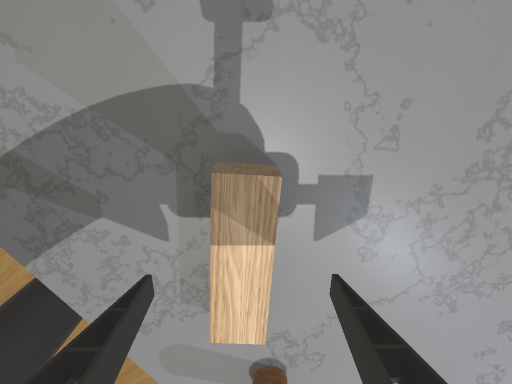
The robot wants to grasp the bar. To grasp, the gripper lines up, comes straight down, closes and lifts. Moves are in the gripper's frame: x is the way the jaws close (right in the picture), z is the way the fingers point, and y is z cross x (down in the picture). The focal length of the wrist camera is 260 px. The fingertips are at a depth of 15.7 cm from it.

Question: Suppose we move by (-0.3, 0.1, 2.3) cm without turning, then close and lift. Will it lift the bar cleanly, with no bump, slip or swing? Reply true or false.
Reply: true

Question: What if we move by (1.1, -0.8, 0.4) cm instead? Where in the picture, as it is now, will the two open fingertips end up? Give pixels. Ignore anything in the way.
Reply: (171, 269) and (347, 268)

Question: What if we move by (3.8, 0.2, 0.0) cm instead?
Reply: (217, 288) and (392, 287)
